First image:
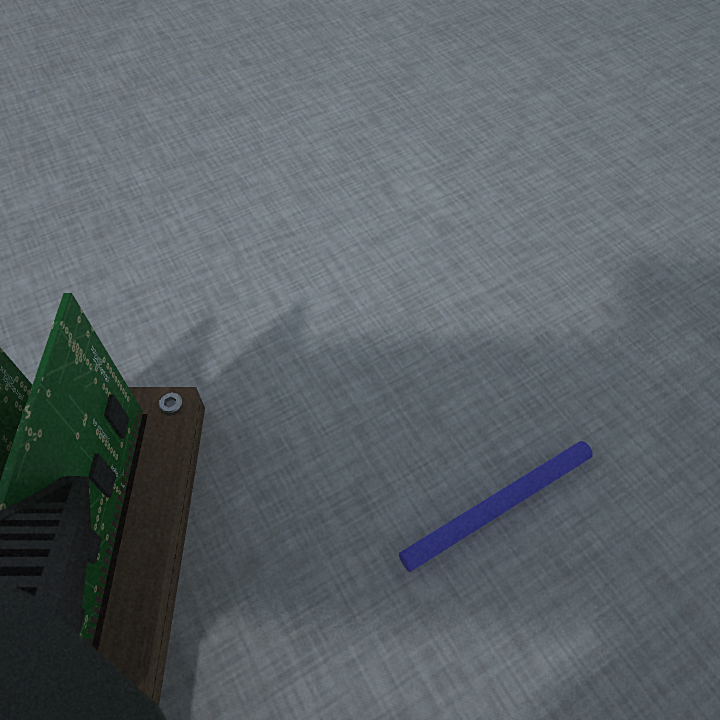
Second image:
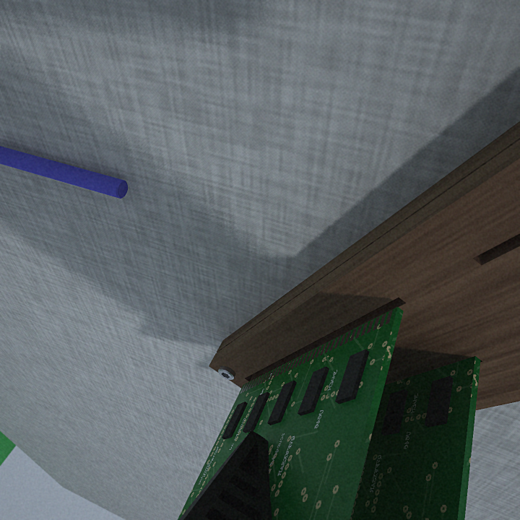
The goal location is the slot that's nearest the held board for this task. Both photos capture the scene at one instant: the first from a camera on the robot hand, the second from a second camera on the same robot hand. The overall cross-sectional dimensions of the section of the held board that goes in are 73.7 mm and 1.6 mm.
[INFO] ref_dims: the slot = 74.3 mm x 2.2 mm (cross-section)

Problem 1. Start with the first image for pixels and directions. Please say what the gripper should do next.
It's lined up and straight, so slide it straight in.
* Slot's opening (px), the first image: (111, 561)
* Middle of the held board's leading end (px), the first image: (107, 560)
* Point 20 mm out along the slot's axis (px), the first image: (77, 533)
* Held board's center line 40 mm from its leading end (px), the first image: (26, 493)
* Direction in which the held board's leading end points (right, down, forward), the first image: [-0.01, 0.55, 0.84]
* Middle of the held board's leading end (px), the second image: (305, 355)
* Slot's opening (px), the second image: (306, 349)
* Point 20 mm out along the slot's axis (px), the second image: (280, 414)
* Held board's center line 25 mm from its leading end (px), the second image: (270, 441)
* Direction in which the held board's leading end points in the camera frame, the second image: [0.39, -0.68, 0.62]
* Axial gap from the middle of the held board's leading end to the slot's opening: 0.20 cm
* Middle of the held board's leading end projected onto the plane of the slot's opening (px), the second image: (307, 349)
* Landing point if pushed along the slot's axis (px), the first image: (110, 562)
